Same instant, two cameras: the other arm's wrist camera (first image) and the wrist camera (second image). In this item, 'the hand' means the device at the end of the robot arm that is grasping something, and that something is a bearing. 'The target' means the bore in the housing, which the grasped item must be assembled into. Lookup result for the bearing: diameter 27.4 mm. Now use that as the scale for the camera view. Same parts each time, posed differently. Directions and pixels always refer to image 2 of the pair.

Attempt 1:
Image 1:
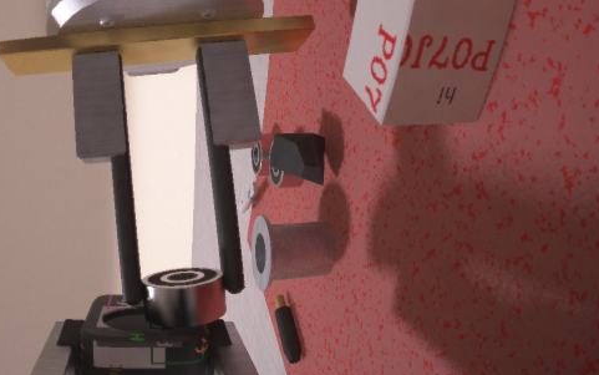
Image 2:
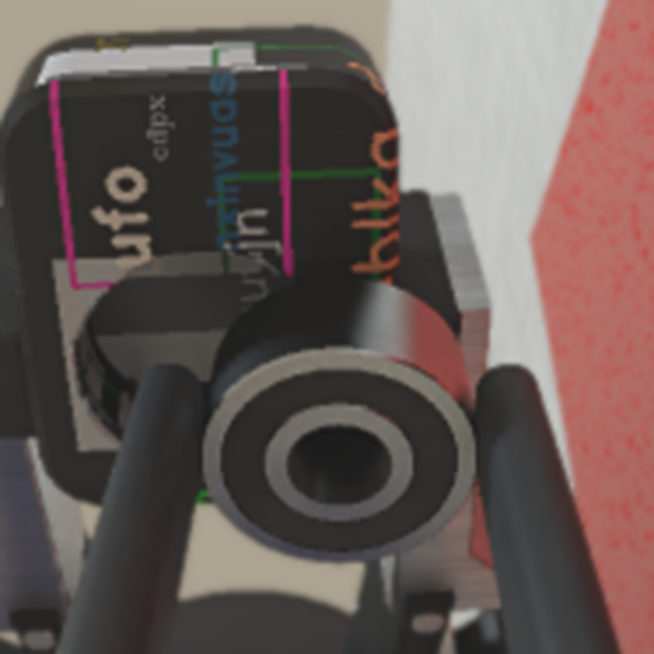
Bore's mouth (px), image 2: (208, 370)

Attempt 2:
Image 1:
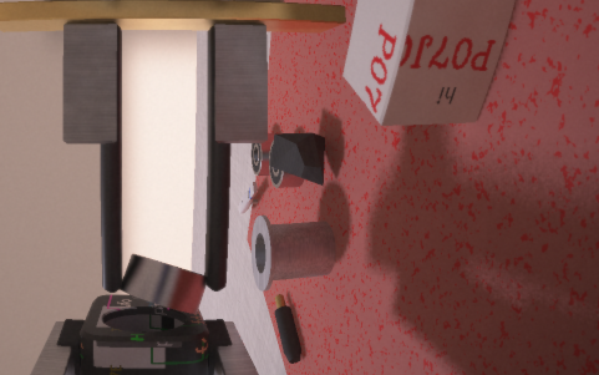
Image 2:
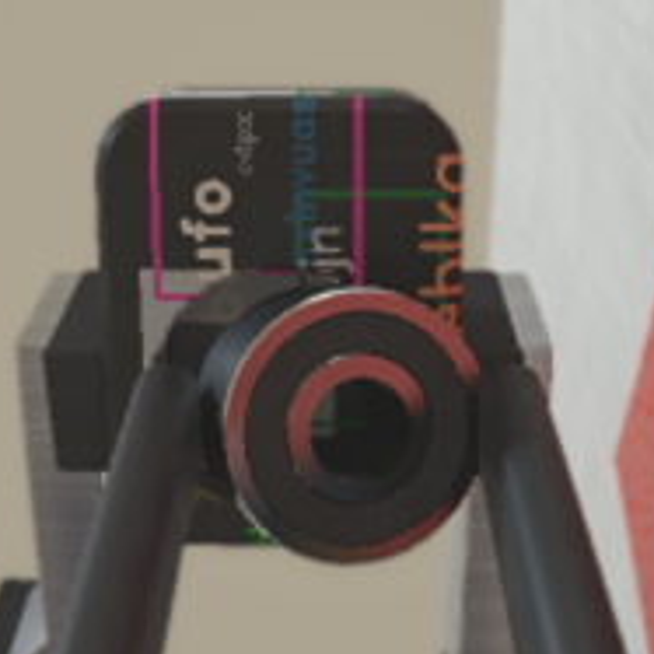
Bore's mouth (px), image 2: (278, 392)

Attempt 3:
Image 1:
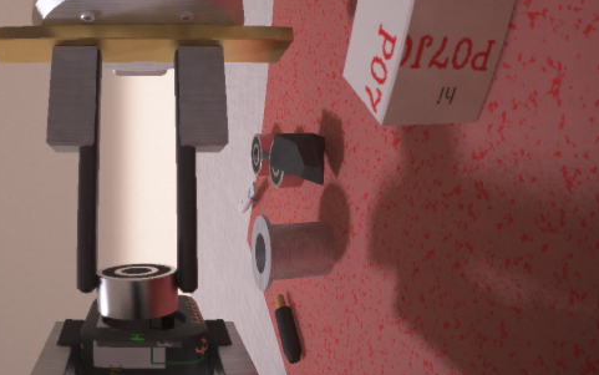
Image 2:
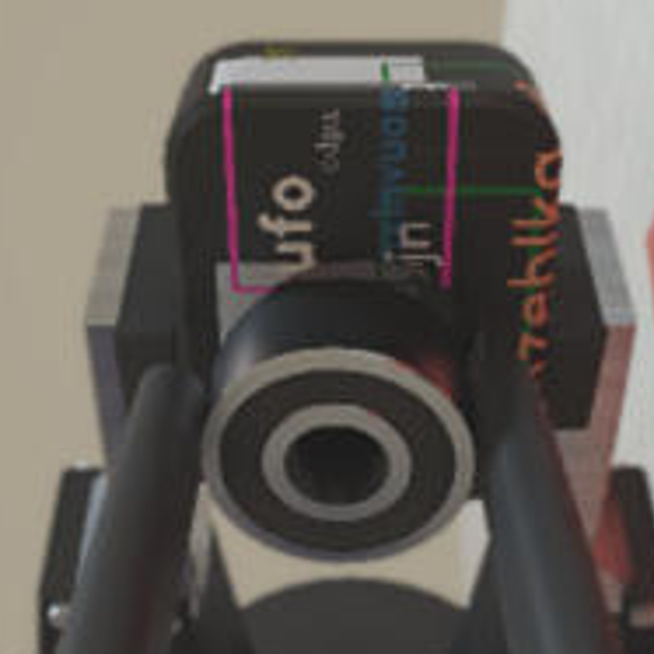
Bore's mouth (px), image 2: (360, 374)

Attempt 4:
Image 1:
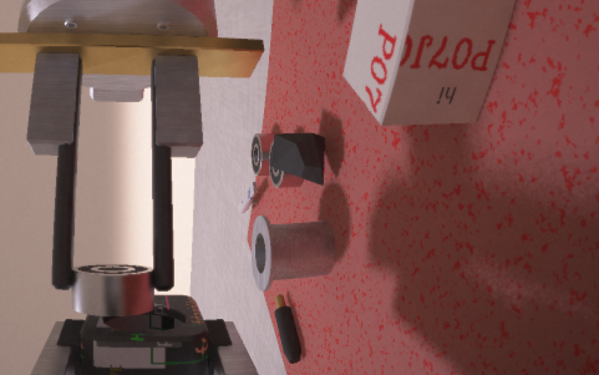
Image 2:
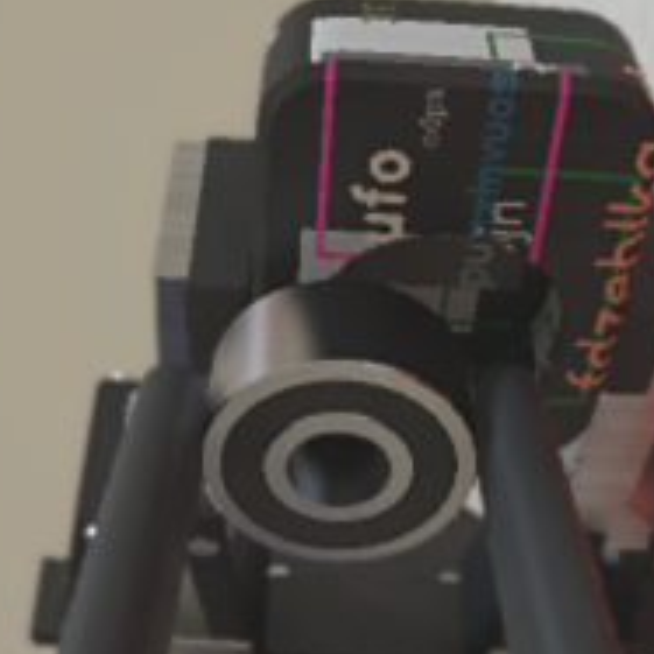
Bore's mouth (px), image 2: (436, 340)
